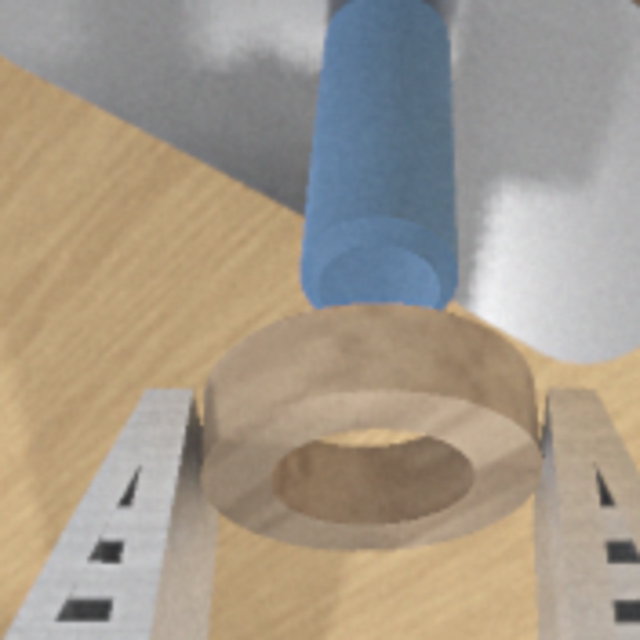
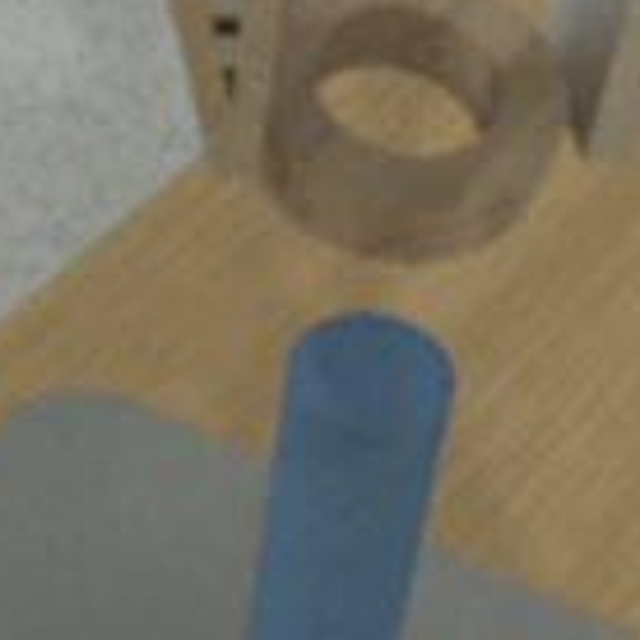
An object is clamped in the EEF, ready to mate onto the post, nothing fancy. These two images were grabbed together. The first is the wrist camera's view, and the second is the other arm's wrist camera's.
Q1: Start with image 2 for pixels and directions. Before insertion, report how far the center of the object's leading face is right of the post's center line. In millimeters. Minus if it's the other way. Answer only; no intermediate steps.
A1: -2.3
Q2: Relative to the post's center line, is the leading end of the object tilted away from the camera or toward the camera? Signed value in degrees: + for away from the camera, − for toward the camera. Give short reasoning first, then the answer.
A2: If it were straight, the object would be seen about 51° from end-on
It's seen about 42° from end-on
Its rear end leans 51 - 42 = 9° toward the camera, so its leading end points away from the camera
=> +9
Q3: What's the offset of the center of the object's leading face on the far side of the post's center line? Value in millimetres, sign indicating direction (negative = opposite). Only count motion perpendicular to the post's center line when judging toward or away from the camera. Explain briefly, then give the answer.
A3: Image 2: leading end at x=387, y=138, post at x=373, y=356
Image 1: leading end at x=369, y=397, post at x=378, y=290
Let g be the gap along the axis, d the offset away from image 2's camera, and s the offset to the right in image 2
s ≈ -2.3 mm
In image 2 it looks 19.9 mm out along the axis: 0.72 g + 0.7 d + 0.01 s = 19.9
In image 1 it looks 9.4 mm out along the axis: 0.68 g - 0.71 d + 0.18 s = 9.4
Solving: g = 21.3 mm, d = 6.6 mm
=> +6.6
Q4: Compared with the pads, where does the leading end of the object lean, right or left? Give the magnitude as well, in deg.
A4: Left, 3°
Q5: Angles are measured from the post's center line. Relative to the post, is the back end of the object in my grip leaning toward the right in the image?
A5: Yes
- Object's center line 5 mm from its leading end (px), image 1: x=371, y=447
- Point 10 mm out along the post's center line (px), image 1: x=376, y=359
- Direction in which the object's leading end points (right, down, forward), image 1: [-0.05, -0.91, 0.42]
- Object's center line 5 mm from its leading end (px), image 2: x=399, y=102
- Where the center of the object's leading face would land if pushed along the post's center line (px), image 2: x=358, y=306
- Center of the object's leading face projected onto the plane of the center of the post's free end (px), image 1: x=375, y=239
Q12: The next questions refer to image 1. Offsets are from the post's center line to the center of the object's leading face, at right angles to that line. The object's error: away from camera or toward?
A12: Toward the camera.
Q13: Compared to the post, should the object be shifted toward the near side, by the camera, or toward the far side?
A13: Toward the far side, 7.0 mm.
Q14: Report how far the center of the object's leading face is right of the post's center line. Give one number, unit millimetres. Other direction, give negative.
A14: -0.5
